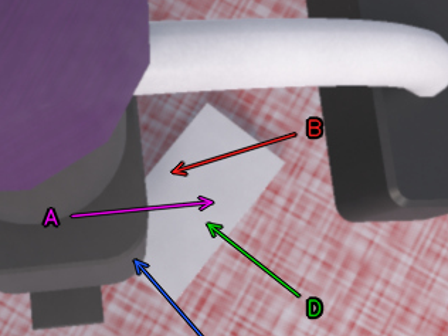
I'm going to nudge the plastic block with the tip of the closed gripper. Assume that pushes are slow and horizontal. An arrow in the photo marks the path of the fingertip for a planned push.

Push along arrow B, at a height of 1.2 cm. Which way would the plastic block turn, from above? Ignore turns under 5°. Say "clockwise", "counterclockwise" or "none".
counterclockwise
